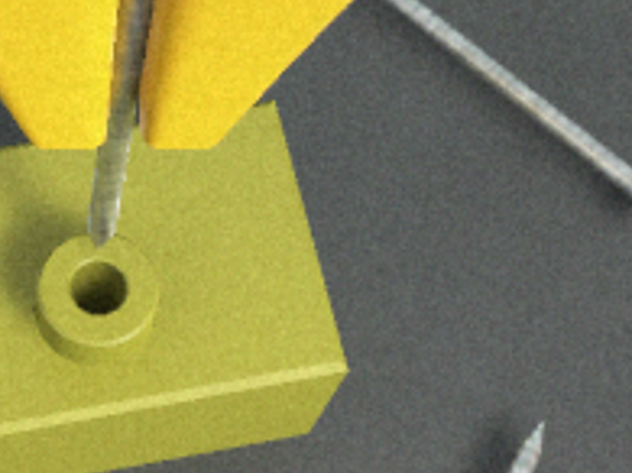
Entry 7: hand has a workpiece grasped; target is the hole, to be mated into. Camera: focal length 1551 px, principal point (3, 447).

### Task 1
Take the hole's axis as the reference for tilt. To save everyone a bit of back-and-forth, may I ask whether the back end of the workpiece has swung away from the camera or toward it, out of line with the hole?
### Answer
Away
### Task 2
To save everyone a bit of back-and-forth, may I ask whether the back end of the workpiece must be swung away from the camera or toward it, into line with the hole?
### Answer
Toward
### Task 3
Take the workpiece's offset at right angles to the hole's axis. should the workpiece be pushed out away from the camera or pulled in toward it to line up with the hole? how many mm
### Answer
pulled in toward the camera, 4 mm
